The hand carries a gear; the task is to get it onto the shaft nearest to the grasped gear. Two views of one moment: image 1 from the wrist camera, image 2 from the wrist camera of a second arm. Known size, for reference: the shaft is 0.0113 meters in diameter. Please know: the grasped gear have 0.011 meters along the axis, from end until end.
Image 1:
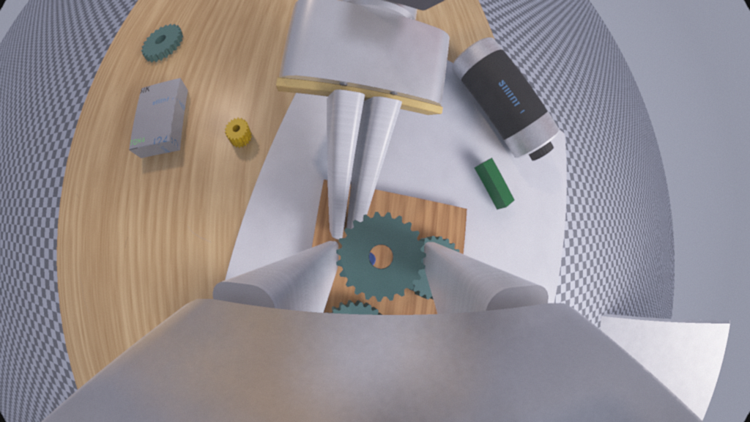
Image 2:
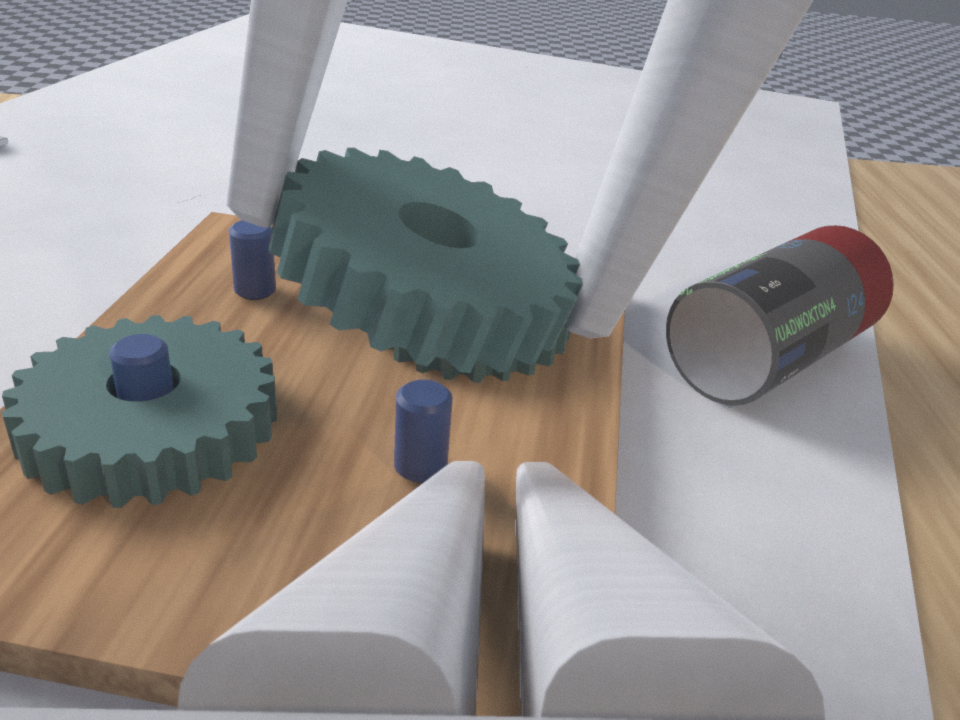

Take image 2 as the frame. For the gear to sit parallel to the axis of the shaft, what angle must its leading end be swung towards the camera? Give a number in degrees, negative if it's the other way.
1

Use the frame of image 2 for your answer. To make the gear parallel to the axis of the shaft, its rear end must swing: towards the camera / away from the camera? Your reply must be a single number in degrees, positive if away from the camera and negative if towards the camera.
1

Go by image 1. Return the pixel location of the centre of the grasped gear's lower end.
(381, 256)

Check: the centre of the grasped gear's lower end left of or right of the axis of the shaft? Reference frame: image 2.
left

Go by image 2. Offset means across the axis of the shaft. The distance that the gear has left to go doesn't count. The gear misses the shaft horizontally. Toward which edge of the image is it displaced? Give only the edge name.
left

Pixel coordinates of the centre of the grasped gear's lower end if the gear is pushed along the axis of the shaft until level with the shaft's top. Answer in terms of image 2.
(414, 399)

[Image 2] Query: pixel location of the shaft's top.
(424, 392)

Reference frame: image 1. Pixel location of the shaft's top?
(368, 259)

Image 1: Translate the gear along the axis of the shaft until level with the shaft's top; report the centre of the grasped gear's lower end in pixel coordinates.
(370, 256)

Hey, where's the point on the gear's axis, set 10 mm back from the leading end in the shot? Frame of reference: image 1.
(381, 256)

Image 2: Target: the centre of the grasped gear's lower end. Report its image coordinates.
(420, 276)

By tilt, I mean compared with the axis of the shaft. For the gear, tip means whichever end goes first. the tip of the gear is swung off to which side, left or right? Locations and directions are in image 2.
left

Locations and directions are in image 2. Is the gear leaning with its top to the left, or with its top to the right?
Top to the right

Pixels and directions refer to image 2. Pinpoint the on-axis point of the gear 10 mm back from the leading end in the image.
(438, 228)

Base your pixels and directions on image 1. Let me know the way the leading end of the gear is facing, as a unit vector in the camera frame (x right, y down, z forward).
[0.02, 0.17, 0.99]

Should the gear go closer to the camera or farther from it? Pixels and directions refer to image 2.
Farther

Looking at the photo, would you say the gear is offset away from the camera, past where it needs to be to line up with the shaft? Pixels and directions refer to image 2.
No

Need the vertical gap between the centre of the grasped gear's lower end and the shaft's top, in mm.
27.2 mm

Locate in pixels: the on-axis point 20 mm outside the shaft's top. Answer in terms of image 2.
(429, 305)

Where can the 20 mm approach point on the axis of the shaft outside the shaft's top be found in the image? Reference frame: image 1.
(375, 260)

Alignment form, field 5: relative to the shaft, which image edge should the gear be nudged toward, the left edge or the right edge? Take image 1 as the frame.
Left edge

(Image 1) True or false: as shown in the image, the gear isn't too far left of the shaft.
True
